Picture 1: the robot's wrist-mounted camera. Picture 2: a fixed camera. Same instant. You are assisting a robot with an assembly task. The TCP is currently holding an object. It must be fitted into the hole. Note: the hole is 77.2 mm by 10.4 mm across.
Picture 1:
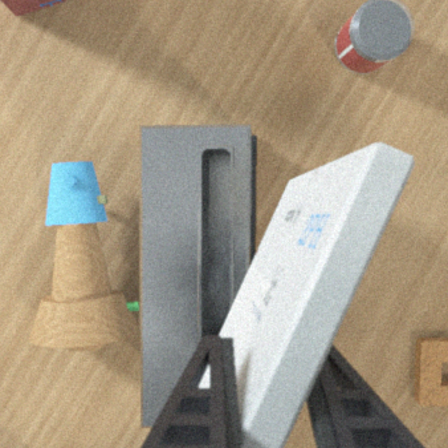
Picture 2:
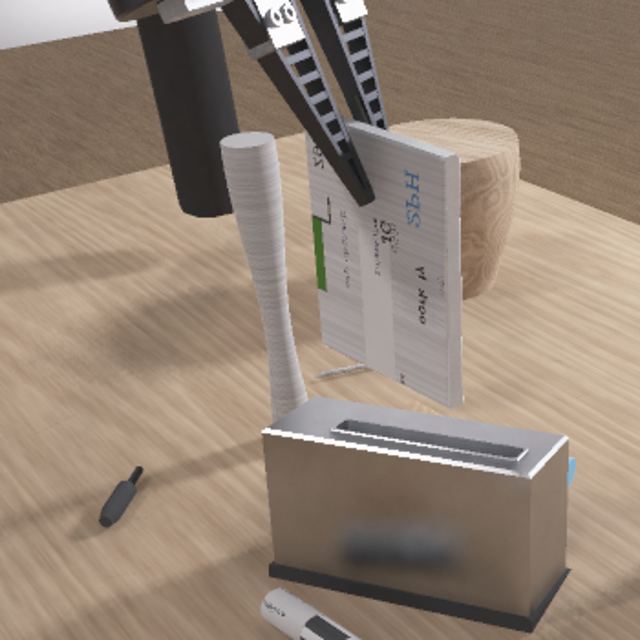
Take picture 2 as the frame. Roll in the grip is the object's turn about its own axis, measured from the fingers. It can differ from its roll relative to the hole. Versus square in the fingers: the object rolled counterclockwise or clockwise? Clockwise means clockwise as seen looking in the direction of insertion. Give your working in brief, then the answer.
Across its leading end, its midline runs from (383, 375) to (395, 370)
Square in the fingers, that would run from (386, 375) to (393, 369)
So it's rolled about 24° clockwise
Answer: clockwise
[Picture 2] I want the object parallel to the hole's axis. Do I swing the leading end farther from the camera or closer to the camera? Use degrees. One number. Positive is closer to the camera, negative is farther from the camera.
+6
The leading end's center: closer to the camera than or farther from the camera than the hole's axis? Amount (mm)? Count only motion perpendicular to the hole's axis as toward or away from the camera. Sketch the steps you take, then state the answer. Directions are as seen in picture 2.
Leading end at (389, 372), hole at (427, 438)
Gap along the axis ≈ 30.0 mm
Pushed straight in, it lands at (393, 447)
Its miss has a component of 8.2 px closer to the camera
Scale that way ≈ 1.03 px/mm
Offset = 8.2 / 1.03 = 8.0 mm
Answer: 8.0 mm closer
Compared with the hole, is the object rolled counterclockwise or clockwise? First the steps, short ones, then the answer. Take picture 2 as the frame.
Across its leading end, its midline runs from (383, 375) to (395, 370)
Matched to the hole, that would run from (386, 375) to (393, 369)
So it's rolled about 24° clockwise
Answer: clockwise
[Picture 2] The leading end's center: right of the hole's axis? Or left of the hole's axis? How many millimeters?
13.3 mm left
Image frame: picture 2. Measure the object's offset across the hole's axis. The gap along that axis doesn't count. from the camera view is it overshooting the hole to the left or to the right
to the left
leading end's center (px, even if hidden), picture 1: (251, 292)
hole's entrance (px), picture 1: (215, 255)
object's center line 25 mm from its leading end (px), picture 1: (258, 305)
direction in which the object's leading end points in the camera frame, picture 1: [0.03, -0.03, 1.00]
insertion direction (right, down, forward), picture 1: [0.12, -0.07, 0.99]
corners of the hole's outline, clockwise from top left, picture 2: (333, 428), (346, 419), (525, 448), (515, 458)
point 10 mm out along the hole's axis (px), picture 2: (427, 414)
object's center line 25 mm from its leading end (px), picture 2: (386, 309)
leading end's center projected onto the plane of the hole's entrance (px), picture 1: (251, 278)
